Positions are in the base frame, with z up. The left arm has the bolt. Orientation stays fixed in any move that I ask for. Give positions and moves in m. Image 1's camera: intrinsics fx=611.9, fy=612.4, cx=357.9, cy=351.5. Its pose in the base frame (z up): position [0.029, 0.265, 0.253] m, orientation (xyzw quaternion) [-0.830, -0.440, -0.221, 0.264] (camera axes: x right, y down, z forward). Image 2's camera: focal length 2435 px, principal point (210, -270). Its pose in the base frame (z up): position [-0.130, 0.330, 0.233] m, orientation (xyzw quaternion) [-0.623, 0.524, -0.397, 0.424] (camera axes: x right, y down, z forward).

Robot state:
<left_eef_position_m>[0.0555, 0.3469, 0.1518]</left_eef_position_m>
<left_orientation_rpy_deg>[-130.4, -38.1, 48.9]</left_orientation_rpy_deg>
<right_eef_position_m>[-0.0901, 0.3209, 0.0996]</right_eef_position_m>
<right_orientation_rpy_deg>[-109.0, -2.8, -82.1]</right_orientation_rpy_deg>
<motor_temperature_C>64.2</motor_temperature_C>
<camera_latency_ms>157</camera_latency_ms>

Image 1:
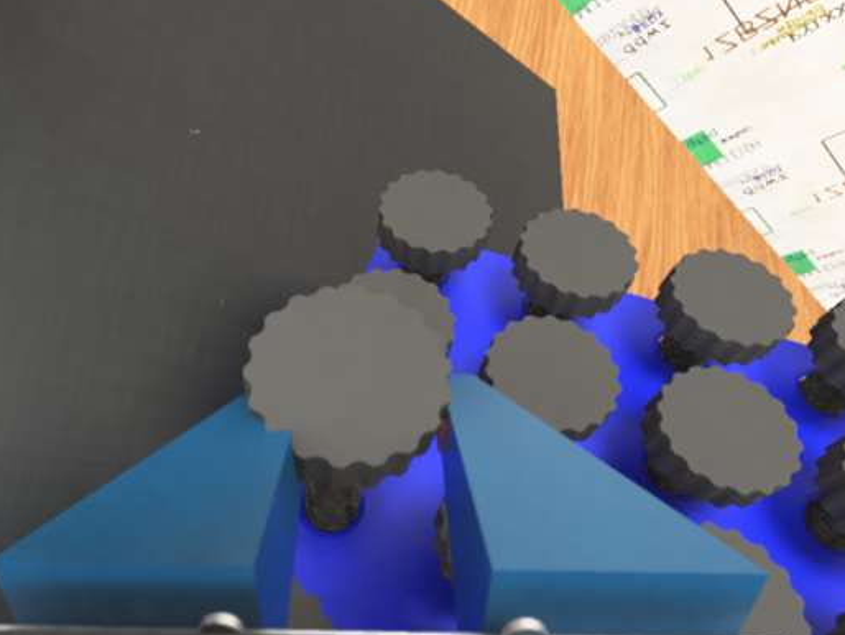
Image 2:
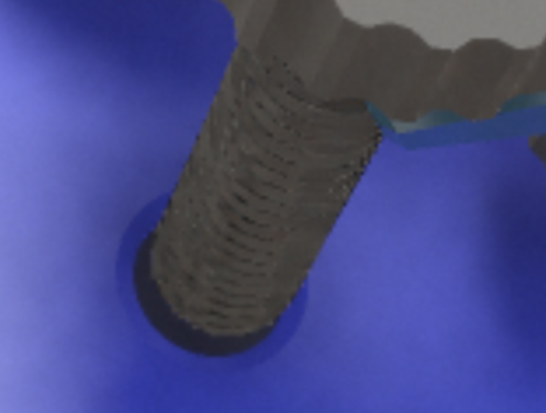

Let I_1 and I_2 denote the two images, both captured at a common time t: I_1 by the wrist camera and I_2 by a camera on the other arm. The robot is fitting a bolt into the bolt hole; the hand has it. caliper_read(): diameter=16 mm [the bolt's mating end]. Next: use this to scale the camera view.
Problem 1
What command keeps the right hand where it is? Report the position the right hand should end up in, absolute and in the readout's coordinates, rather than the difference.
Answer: [-0.0901, 0.3209, 0.0996]

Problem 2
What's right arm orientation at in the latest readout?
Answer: [-109.0, -2.8, -82.1]

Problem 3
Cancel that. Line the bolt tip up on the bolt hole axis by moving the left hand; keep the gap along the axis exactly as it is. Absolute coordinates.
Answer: [0.0550, 0.3475, 0.1516]
